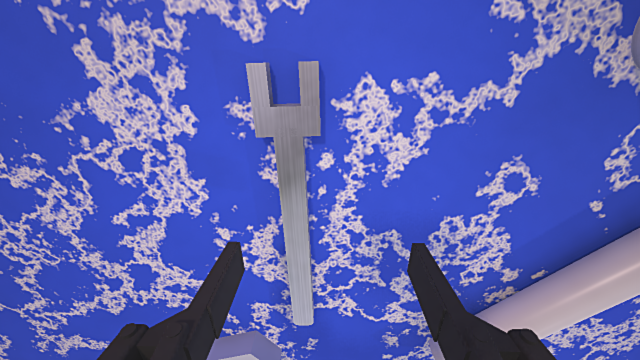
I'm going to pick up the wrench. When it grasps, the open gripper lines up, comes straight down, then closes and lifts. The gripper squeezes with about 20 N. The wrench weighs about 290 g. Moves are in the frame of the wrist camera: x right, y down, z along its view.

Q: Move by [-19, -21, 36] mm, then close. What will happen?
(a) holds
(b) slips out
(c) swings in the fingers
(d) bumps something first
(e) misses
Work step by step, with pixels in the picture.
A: Open fingertips: [230, 207] and [360, 207]
Their height above the table: 7 mm
Way in: clear.
The fingers overlap it by 3 mm from their tips.
Width at the pads: 16 mm
Once gripped, the pads press on it head-on.
Weight: about 290 g
Center of mass: [295, 210], 4 mm horizontally from the middle of where it's gripped
The pads can hold that.
Answer: a

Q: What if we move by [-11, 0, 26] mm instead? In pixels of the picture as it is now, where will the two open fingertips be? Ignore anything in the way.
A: [237, 243] and [376, 244]
